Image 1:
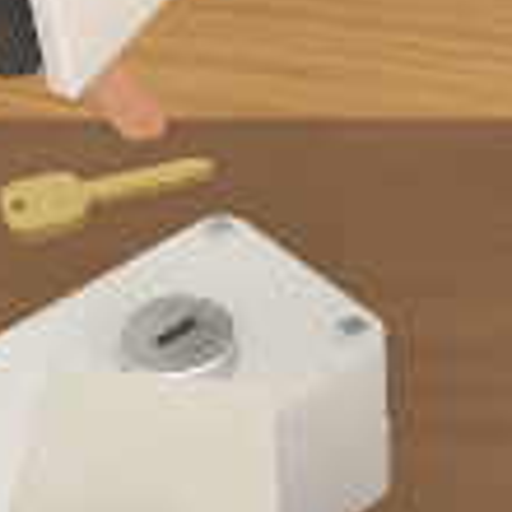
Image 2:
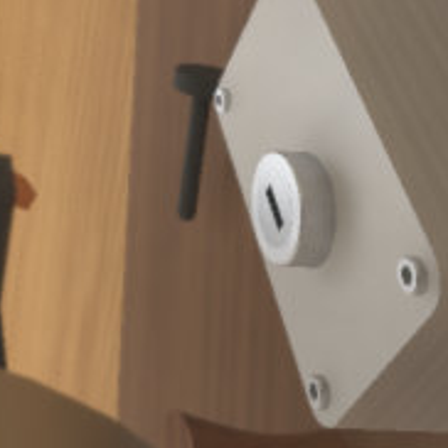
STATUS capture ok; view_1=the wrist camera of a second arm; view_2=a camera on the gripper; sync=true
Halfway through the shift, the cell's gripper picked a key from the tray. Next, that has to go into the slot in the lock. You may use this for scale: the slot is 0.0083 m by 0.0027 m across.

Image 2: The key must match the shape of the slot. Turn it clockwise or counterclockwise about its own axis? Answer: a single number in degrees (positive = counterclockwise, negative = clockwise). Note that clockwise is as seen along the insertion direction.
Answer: -21.8
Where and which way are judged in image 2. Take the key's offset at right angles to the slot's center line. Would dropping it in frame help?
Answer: No
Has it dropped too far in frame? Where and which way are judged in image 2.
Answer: Yes
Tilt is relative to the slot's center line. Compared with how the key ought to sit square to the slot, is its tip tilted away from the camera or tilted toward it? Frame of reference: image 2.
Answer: Toward it
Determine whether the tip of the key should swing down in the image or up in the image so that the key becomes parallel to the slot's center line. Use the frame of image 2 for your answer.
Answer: Up
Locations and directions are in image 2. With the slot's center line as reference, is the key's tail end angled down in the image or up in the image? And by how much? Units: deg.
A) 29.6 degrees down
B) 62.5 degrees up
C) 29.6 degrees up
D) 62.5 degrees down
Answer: C
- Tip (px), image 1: [158, 128]
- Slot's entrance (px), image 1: [176, 332]
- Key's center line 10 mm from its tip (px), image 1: [118, 89]
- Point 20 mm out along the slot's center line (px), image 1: [164, 240]
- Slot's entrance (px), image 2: [274, 207]
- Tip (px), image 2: [32, 202]
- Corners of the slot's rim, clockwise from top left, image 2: [270, 183], [284, 223], [279, 232], [265, 192]
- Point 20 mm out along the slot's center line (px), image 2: [165, 201]
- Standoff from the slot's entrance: 43.3 mm
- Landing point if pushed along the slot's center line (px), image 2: [270, 215]
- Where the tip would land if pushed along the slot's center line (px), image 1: [186, 338]
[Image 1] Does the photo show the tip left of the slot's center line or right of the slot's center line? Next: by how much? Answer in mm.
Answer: Right, 1.4 mm
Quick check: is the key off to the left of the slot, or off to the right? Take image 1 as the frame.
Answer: It's off to the right.
